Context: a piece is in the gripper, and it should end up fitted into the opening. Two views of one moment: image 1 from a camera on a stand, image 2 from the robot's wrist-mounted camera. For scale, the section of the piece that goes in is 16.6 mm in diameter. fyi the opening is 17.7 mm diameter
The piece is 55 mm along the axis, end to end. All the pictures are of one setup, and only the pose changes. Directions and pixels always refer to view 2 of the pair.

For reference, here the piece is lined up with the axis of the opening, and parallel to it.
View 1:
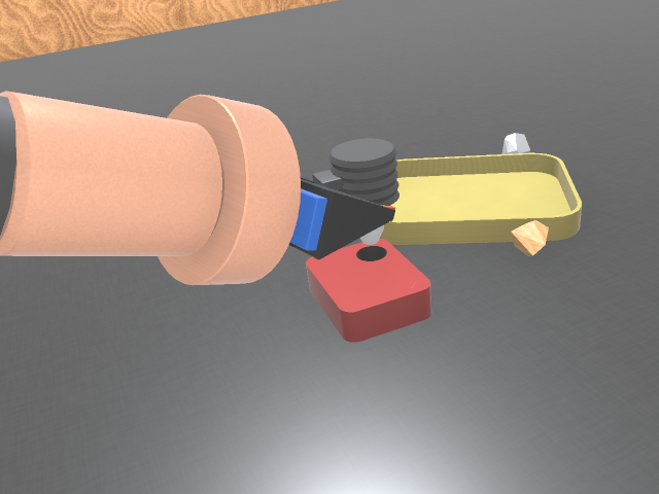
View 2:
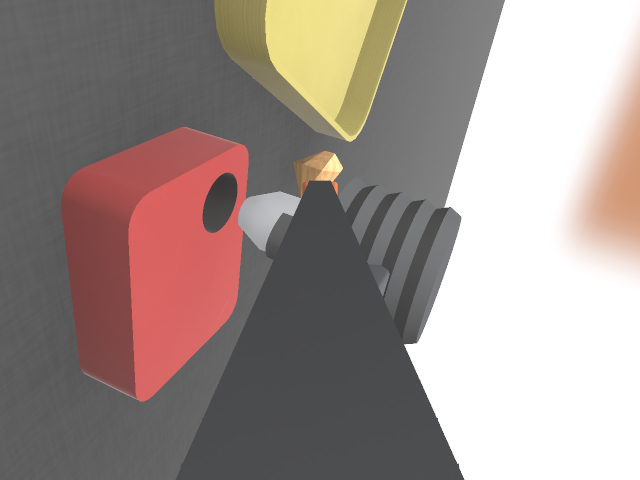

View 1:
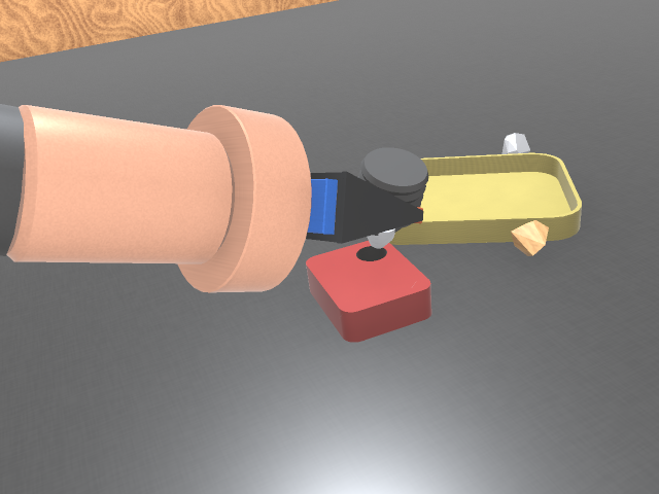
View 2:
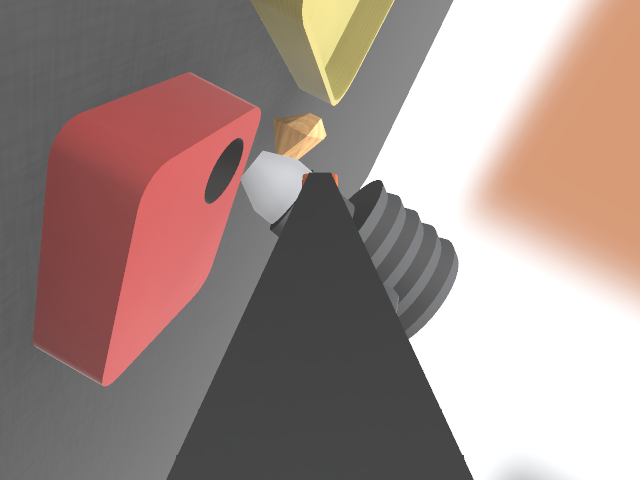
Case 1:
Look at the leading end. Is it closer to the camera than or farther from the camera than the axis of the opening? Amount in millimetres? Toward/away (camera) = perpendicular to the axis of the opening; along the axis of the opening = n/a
Farther, 3.1 mm
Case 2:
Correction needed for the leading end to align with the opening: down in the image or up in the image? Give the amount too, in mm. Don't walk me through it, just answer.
Down, 4.5 mm
